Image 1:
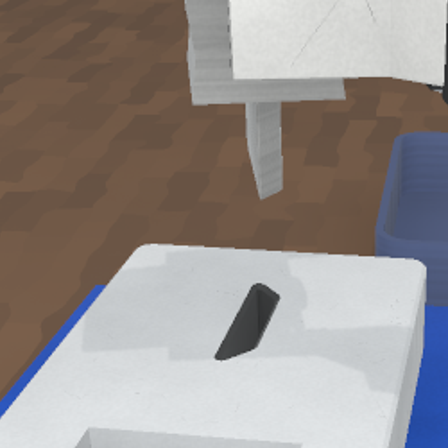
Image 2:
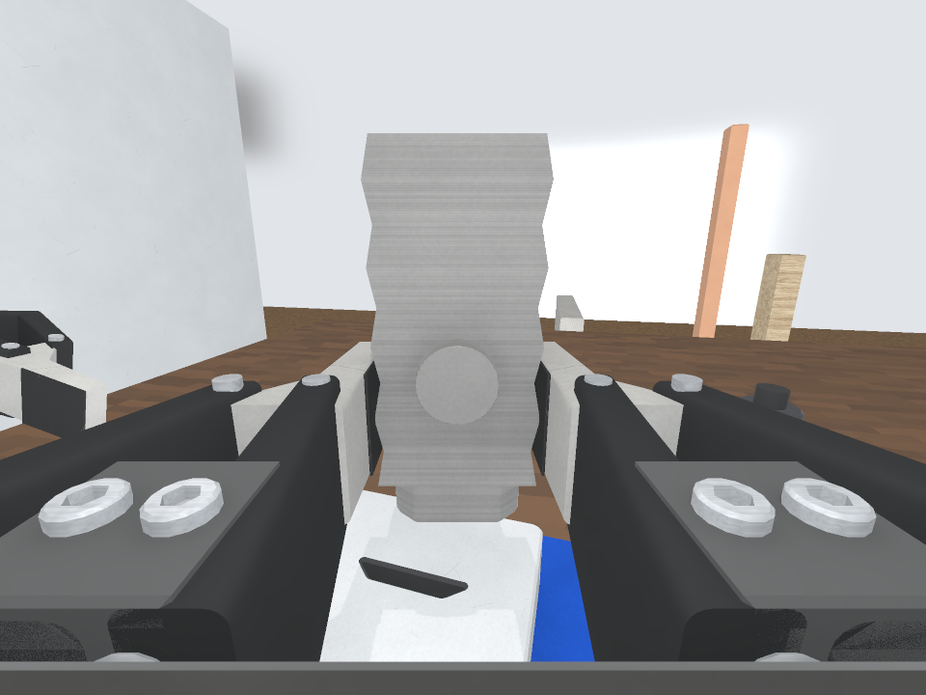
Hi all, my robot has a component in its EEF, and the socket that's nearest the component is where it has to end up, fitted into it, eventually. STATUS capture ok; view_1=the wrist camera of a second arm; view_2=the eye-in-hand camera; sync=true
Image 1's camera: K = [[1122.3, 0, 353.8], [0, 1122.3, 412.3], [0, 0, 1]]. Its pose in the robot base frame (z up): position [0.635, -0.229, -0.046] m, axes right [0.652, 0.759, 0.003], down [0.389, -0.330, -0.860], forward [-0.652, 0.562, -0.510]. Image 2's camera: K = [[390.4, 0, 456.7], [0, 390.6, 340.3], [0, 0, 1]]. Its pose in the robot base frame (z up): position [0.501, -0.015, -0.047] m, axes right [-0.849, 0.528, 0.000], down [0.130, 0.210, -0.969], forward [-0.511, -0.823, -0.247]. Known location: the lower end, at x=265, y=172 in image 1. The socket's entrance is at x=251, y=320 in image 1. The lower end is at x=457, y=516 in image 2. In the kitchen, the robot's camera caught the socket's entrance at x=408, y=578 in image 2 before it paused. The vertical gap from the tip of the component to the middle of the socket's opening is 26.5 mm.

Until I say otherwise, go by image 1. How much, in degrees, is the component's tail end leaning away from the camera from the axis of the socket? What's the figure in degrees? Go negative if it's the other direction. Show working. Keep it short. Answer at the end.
If it were straight, the component would be seen about 71° from end-on
It's seen about 71° from end-on
Its tail end leans 71 - 71 = 0°
=> 0

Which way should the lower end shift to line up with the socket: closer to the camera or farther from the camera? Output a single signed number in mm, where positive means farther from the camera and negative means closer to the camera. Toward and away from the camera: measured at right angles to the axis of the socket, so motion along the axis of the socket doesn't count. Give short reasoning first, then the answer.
Image 1: lower end at x=265, y=172, socket at x=251, y=320
Image 2: lower end at x=457, y=516, socket at x=408, y=578
Let g be the gap along the axis, d the offset away from image 1's camera, and s the offset to the right in image 1
s ≈ 4.1 mm
In image 1 it looks 30.5 mm out along the axis: 0.9 g + 0.44 d = 30.5
In image 2 it looks 14.1 mm across the axis (right is positive): 0.98 d - 0.21 s = 14.1
Solving: g = 26.4 mm, d = 15.3 mm
=> -15.3

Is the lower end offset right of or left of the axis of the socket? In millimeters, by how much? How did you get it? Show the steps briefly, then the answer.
Lower end at x=265, y=172, socket at x=251, y=320
Gap along the axis ≈ 26.5 mm
Pushed straight in, it lands at x=269, y=288
Its miss has a component of 19.2 px right
Scale that way ≈ 4.69 px/mm
Offset = 19.2 / 4.69 = 4.1 mm
=> 4.1 mm right

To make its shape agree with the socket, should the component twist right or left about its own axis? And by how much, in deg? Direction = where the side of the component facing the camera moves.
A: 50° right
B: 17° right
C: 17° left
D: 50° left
C
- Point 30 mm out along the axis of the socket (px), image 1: x=245, y=180
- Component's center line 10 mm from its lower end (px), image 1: x=263, y=124
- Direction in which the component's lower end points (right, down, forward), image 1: [0.00, 0.86, 0.51]
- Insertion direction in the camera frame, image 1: [0.00, 0.86, 0.51]
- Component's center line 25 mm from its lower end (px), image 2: x=457, y=435
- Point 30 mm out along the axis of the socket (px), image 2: x=405, y=494
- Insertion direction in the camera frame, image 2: [0.00, 0.97, 0.25]
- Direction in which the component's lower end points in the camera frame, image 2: [0.00, 0.97, 0.25]
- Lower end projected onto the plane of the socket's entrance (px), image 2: x=457, y=592
